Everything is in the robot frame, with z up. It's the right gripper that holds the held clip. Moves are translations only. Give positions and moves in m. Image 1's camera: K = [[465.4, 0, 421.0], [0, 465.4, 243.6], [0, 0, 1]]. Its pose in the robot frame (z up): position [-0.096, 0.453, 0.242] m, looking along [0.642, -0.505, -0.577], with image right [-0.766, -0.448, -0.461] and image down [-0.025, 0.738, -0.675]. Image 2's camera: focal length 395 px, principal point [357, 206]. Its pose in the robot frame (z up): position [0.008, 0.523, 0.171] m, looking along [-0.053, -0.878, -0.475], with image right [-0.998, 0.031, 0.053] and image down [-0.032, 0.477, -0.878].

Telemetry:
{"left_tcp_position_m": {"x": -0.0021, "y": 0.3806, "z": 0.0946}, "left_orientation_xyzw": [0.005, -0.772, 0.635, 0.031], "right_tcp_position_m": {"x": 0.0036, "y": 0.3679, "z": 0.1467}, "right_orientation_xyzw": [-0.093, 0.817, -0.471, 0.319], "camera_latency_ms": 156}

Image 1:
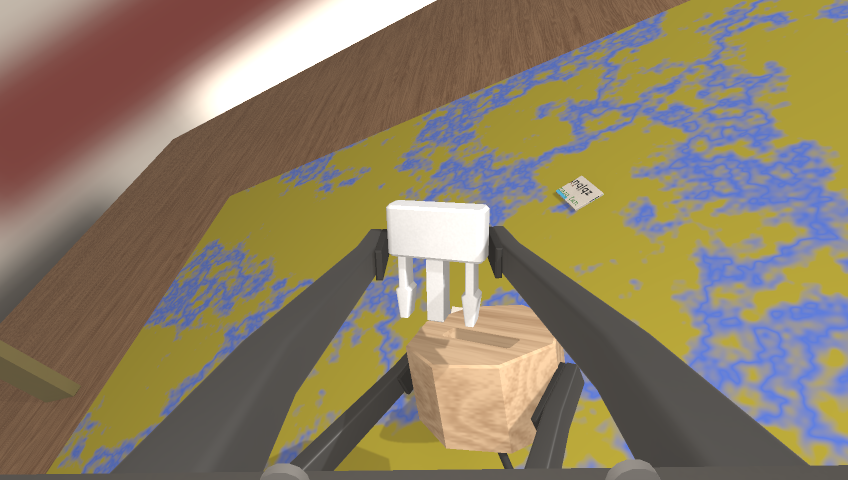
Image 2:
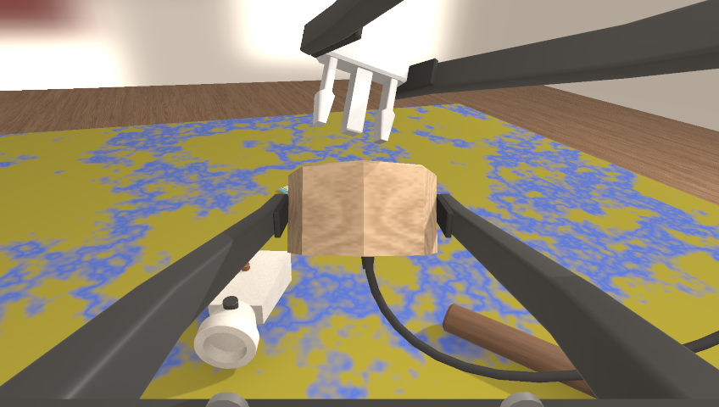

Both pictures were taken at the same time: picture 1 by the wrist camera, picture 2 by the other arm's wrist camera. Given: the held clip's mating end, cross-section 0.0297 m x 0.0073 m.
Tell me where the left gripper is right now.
{"x": -0.0021, "y": 0.3806, "z": 0.0946}

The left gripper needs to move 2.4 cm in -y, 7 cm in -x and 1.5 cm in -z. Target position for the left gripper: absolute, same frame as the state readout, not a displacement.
{"x": -0.0721, "y": 0.3566, "z": 0.0796}
